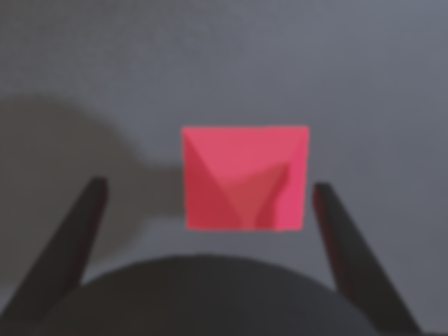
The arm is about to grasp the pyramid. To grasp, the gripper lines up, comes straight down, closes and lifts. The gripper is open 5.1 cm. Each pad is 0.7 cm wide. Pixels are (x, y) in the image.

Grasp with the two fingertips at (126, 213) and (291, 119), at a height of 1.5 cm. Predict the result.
The fingers miss it, and close on air.
